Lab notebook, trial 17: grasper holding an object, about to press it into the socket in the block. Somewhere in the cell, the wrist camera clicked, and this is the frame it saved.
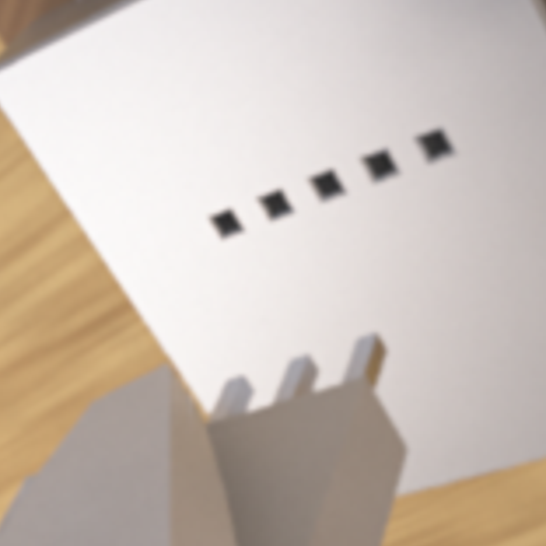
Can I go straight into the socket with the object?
Yes. It's lined up and straight, so guide it straight in.

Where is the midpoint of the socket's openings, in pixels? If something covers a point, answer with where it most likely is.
[327, 186]

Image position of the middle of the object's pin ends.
[240, 385]

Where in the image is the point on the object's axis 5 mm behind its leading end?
[228, 413]

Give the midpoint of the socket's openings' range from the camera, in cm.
18.3 cm

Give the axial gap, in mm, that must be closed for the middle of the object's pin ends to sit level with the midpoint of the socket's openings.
44 mm

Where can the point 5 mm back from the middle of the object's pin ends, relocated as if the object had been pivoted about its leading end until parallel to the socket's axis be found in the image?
[228, 413]

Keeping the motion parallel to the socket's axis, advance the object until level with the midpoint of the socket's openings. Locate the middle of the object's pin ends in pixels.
[327, 184]
